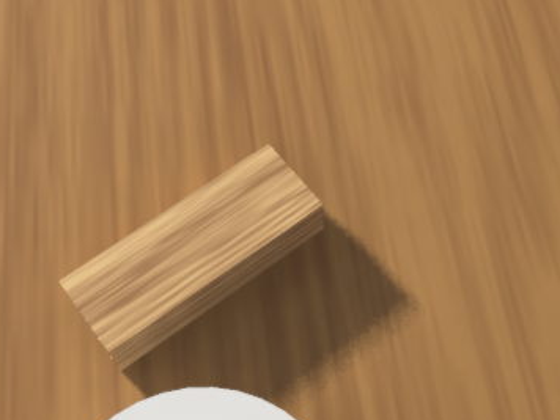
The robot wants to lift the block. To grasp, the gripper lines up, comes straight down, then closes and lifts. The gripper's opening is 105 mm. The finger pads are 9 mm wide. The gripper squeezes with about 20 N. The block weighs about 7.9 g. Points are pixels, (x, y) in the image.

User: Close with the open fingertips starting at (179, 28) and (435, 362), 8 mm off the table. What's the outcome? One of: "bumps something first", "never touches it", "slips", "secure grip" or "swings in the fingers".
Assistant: secure grip
